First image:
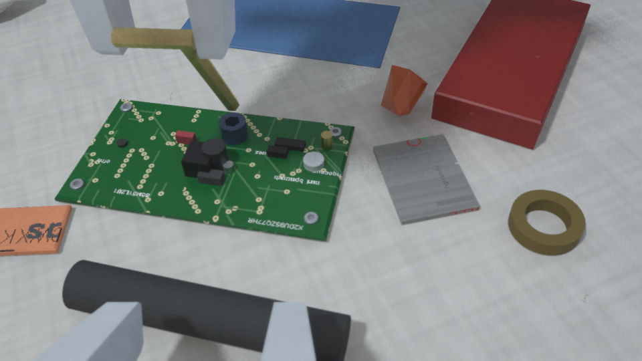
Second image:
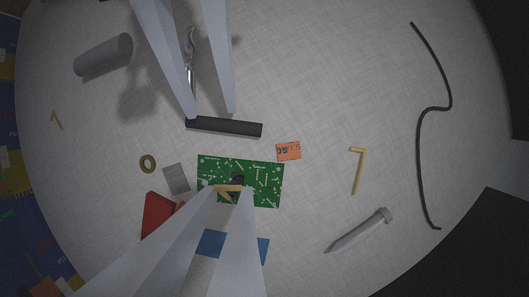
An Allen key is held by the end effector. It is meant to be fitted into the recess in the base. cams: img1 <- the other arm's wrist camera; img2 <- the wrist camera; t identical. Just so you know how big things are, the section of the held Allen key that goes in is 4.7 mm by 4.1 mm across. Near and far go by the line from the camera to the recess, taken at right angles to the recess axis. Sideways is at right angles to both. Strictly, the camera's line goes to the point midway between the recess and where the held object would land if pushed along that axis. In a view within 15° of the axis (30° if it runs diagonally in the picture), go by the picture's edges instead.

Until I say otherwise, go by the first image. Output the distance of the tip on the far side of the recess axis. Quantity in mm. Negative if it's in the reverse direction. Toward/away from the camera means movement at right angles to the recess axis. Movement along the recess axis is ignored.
0

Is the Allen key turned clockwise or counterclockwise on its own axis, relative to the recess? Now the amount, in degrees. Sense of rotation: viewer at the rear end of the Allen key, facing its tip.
6° counterclockwise

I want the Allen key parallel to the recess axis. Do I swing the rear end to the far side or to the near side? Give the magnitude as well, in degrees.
29° to the far side

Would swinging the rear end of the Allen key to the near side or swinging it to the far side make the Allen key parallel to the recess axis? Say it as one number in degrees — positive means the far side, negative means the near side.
29

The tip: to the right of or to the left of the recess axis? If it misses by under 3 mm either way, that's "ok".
ok

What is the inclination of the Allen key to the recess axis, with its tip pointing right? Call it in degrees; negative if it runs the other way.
10

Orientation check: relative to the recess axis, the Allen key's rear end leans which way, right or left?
left
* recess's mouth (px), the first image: [232, 121]
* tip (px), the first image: [232, 104]
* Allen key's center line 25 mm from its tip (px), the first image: [211, 76]
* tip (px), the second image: [229, 198]
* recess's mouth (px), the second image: [231, 195]
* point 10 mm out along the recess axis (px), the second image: [230, 199]
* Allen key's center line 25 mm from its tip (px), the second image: [224, 193]
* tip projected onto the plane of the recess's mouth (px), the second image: [230, 195]
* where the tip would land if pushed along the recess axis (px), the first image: [235, 121]

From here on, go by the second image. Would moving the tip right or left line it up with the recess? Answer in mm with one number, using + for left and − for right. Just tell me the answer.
-1

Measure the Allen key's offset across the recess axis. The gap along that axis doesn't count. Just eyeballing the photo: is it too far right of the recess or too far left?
It's too far left.
